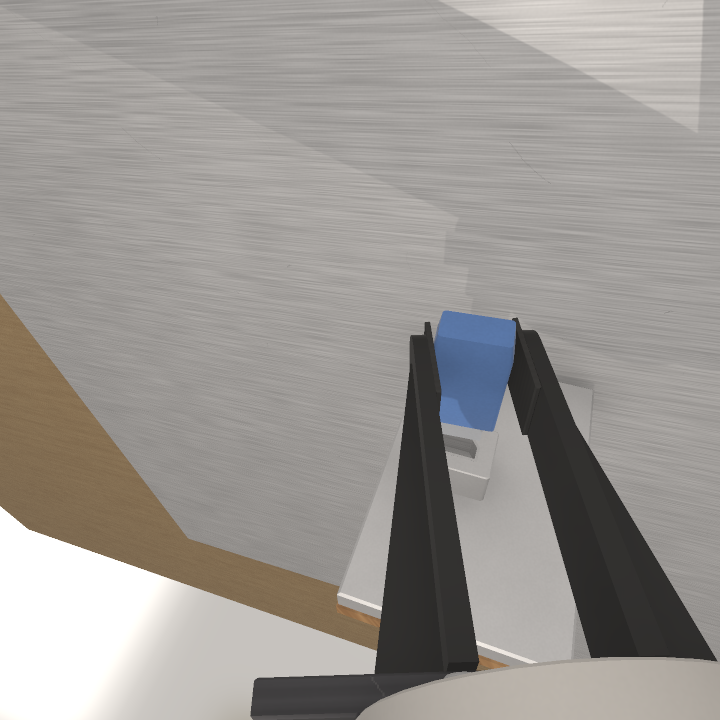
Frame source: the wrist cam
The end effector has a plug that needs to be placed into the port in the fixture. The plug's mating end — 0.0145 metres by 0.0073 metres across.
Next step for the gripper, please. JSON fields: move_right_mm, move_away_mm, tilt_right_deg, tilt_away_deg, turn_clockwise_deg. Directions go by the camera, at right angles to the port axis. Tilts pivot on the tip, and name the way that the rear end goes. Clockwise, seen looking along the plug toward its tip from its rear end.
{"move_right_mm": 0.1, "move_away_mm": 4.4, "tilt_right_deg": 0, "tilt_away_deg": 3, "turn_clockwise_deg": 5}
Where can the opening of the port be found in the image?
[455, 444]
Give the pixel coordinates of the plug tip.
[458, 427]
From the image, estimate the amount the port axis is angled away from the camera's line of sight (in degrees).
34 deg
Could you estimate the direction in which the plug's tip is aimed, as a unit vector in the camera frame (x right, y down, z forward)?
[0.04, 0.63, 0.77]
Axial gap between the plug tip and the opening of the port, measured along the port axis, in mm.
16 mm
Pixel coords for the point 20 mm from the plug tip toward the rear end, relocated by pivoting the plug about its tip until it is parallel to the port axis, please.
[465, 388]
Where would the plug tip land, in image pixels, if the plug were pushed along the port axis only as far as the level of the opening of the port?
[453, 454]
